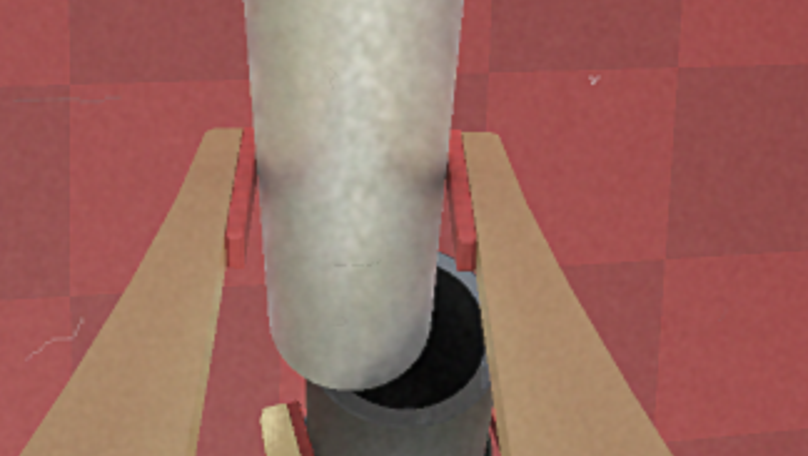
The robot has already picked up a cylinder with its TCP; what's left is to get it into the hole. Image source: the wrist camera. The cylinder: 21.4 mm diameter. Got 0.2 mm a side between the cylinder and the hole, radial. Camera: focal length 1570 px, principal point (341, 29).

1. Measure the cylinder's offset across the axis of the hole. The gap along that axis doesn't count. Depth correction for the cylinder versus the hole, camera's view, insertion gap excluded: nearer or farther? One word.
nearer
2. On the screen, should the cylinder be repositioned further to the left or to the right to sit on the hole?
It should be repositioned further to the right.
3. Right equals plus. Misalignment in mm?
-7.2 mm
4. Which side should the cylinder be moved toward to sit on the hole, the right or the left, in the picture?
right
